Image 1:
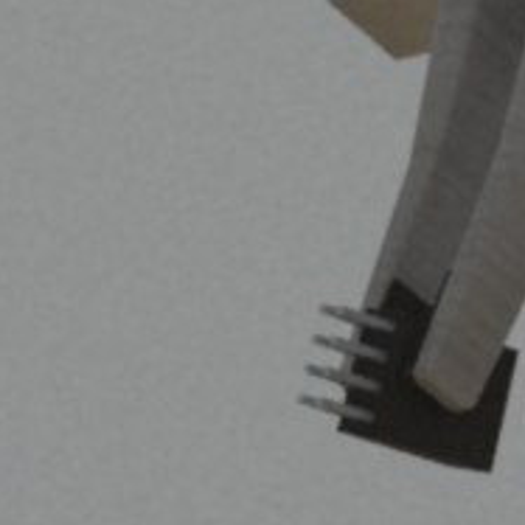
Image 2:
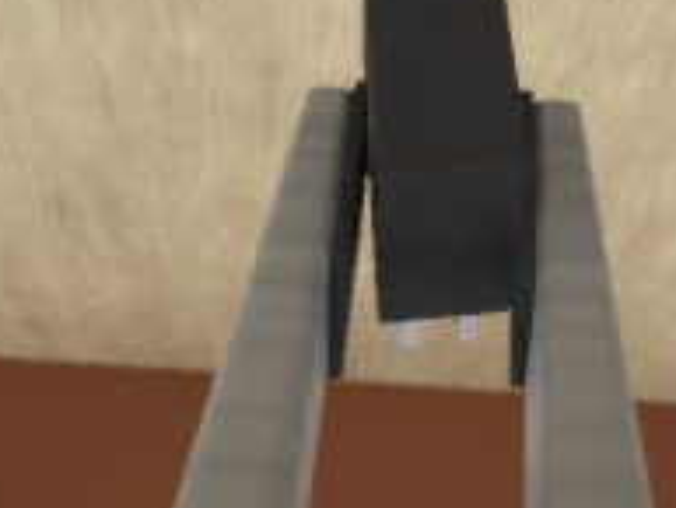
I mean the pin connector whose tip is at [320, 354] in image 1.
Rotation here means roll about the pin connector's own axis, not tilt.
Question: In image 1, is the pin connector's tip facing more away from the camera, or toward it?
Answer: toward
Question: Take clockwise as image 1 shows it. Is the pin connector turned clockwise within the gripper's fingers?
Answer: yes
